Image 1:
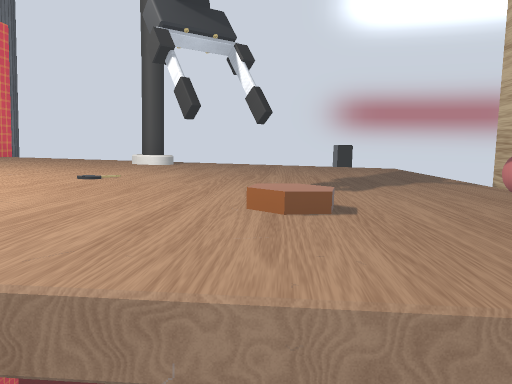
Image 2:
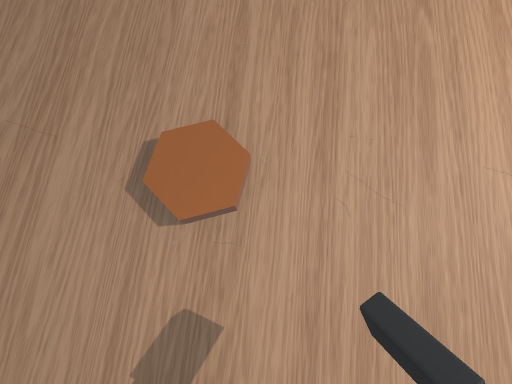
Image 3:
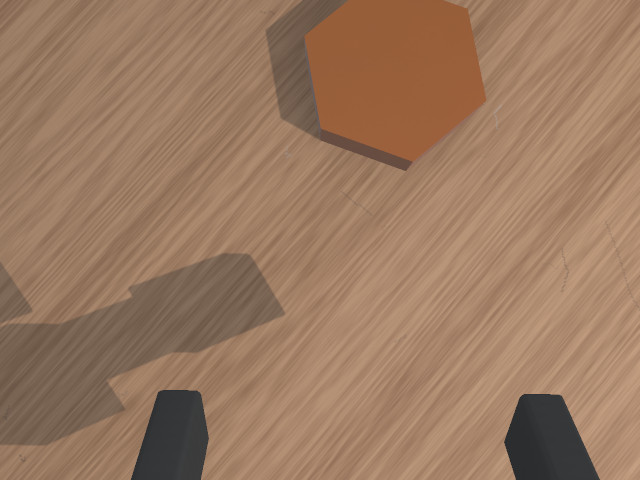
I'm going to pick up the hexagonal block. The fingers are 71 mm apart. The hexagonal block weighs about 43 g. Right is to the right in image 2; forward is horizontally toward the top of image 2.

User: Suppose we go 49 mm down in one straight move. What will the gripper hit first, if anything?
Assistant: Nothing
